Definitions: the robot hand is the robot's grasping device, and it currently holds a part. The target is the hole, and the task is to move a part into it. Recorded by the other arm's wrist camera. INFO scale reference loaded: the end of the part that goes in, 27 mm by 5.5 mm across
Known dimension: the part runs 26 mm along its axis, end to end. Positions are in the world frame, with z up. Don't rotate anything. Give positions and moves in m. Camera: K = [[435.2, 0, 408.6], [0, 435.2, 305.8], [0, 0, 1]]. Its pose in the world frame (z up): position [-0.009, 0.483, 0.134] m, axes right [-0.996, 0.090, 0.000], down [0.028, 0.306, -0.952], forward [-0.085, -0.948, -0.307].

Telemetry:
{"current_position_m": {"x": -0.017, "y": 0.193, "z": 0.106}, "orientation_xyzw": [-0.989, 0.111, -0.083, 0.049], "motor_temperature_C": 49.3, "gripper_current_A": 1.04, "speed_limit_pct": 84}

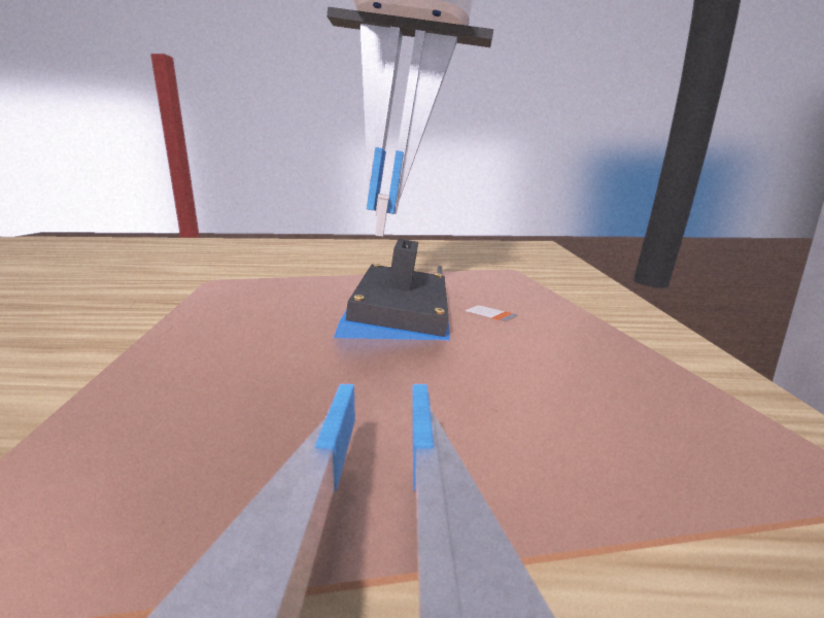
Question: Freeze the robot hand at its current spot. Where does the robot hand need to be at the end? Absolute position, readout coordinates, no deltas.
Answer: {"x": -0.017, "y": 0.193, "z": 0.106}
